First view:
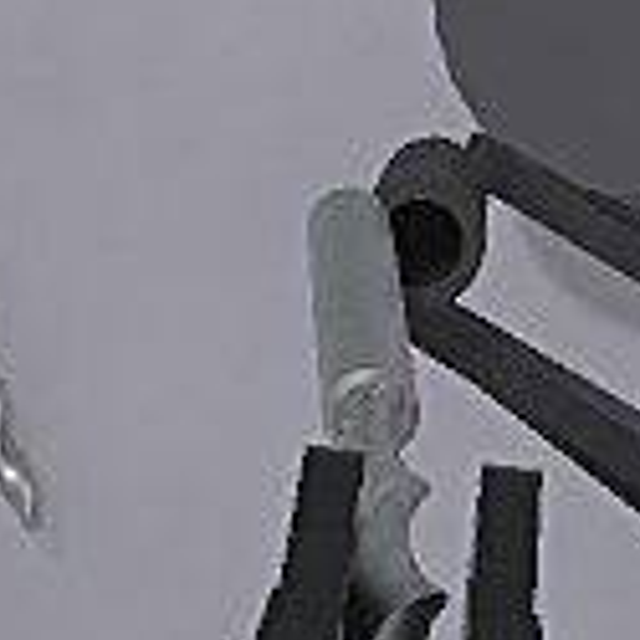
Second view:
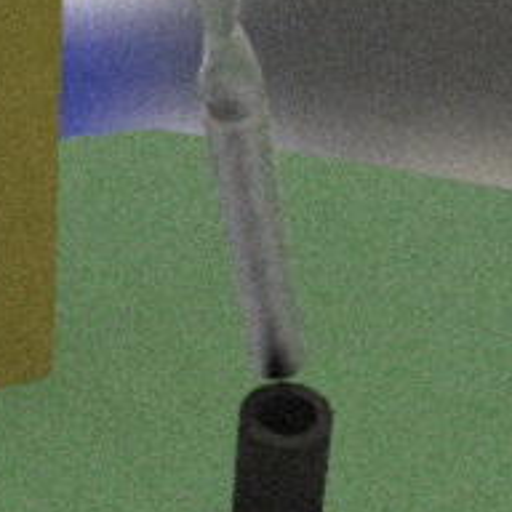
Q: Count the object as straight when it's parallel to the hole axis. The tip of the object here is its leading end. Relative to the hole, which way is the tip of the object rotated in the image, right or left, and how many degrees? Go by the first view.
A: Left, 5 degrees
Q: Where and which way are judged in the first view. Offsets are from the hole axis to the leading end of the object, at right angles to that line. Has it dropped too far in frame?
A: No
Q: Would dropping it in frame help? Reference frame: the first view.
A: Yes
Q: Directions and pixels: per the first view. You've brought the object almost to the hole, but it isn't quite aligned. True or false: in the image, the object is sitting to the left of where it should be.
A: True
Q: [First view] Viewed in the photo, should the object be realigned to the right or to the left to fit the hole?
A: Right
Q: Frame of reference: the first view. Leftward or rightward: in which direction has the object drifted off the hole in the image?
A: Leftward
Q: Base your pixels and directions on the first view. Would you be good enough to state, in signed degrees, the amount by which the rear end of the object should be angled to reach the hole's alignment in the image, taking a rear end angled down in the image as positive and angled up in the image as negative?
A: -14°
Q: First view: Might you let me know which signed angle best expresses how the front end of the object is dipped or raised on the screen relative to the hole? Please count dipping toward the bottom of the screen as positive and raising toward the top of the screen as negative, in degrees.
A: -14°
